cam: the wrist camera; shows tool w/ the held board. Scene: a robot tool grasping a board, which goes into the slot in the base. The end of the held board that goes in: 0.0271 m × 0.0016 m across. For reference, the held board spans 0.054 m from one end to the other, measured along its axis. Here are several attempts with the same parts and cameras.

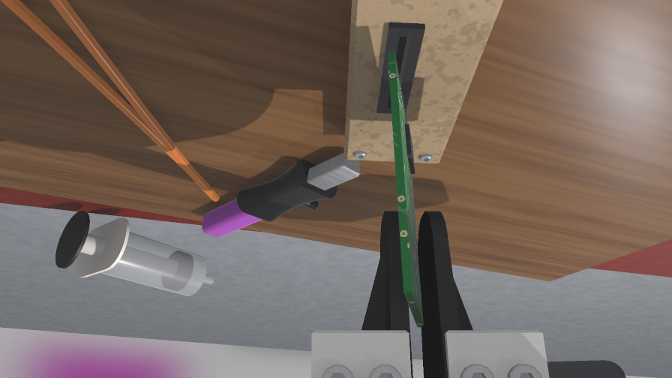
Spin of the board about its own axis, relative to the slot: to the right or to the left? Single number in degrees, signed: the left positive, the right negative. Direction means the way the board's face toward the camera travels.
14
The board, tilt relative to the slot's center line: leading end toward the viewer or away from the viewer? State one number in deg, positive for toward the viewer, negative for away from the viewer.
-1
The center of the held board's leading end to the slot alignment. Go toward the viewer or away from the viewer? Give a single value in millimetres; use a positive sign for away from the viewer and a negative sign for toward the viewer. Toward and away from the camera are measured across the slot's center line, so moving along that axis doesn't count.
3
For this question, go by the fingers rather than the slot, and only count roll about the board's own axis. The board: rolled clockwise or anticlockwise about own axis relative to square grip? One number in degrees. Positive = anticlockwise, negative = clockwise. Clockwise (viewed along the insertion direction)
14

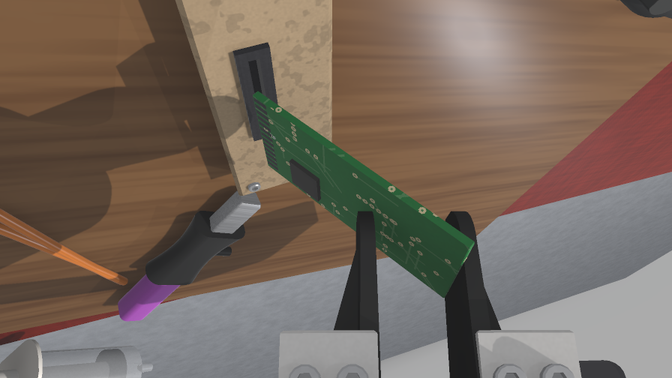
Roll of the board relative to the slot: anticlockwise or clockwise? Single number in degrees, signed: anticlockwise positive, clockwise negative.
0
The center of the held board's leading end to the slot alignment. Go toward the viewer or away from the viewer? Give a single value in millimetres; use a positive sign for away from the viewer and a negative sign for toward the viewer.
4
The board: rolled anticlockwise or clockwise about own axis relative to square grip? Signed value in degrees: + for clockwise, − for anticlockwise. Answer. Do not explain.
-2

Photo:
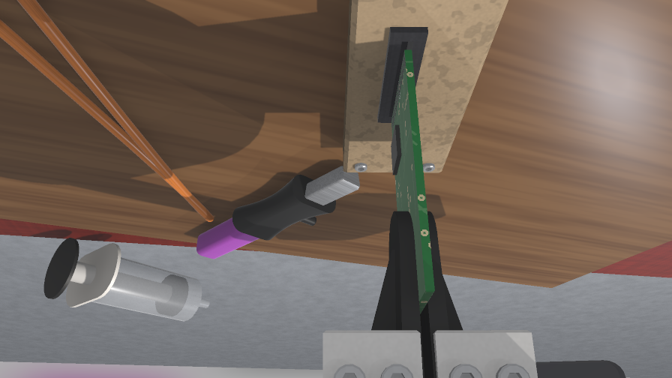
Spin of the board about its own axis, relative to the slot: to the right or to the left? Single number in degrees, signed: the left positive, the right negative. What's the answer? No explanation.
0
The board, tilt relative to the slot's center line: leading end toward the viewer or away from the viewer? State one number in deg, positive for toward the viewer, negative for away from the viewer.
0
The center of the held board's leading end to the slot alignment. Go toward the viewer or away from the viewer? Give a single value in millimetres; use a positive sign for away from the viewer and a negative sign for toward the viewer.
0
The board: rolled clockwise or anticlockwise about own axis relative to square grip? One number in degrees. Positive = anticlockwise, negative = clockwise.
0

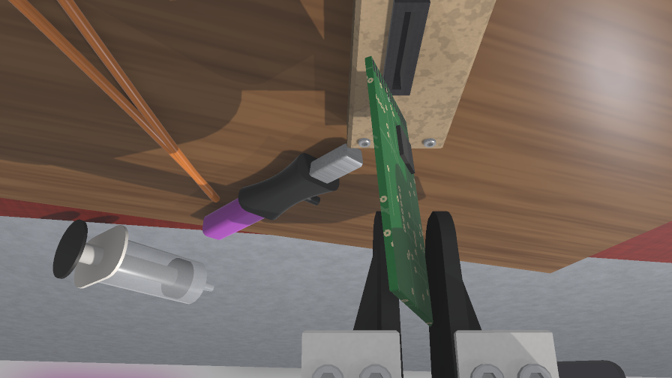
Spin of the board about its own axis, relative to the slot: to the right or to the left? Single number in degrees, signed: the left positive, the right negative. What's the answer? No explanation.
24
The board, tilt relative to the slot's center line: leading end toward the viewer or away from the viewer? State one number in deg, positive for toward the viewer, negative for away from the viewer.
-2
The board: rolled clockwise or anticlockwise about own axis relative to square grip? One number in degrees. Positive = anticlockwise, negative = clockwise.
24

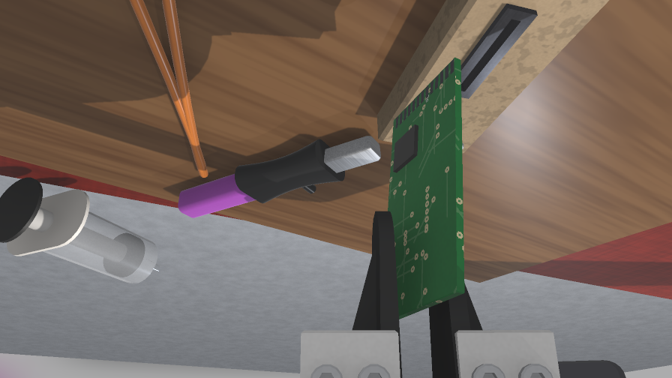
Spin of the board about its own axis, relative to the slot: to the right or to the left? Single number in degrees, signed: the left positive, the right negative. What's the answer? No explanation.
-9
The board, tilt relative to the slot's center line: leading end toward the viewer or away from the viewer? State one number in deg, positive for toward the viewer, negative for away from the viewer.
-4
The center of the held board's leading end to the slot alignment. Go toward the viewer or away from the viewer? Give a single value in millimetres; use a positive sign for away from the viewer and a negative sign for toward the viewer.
10
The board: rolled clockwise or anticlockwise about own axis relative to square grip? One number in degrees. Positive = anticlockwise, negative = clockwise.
-24
